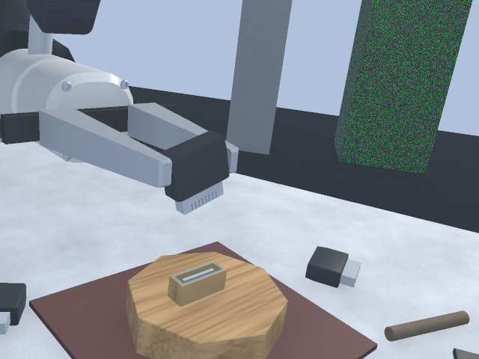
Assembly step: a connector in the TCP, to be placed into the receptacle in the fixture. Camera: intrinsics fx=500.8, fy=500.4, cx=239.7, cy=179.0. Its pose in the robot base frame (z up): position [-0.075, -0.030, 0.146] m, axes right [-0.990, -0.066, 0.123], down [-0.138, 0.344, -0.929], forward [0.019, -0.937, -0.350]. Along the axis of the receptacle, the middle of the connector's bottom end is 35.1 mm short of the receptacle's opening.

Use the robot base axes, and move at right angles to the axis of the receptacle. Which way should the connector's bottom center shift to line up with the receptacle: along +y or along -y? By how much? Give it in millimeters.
+y, 2.6 mm

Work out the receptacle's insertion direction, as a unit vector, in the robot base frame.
[0.00, 0.00, -1.00]

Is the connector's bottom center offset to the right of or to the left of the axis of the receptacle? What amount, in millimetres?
left, 2.7 mm

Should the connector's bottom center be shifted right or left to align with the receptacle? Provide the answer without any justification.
right

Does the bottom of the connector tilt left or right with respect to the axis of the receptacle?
right

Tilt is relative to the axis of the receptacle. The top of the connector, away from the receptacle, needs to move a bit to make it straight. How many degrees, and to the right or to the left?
11° to the right

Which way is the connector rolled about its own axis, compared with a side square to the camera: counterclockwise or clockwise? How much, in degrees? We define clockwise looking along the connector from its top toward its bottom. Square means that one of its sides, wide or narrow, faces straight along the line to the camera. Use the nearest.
counterclockwise, 35°

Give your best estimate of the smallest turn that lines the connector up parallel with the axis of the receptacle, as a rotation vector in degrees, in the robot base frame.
[11, -10, 0]

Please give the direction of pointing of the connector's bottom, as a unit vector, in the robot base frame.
[-0.18, -0.18, -0.97]

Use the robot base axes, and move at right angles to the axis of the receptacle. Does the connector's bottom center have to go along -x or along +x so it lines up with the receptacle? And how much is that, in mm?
-x, 3.0 mm

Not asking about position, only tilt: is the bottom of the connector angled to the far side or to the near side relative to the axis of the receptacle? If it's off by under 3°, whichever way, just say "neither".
far side

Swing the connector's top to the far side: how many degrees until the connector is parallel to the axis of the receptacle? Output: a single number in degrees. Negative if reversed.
10

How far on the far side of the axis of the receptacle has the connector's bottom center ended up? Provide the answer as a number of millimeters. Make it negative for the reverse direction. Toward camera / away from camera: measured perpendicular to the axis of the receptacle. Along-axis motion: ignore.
2.8

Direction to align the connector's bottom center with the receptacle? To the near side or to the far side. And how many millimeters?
near side, 2.8 mm

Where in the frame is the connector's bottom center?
[200, 202]

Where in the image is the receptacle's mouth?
[198, 272]

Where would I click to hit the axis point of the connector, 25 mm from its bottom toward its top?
[194, 153]

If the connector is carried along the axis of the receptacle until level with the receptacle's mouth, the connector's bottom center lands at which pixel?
[193, 269]

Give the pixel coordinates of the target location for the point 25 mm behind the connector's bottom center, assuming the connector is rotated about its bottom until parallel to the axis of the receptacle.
[205, 149]
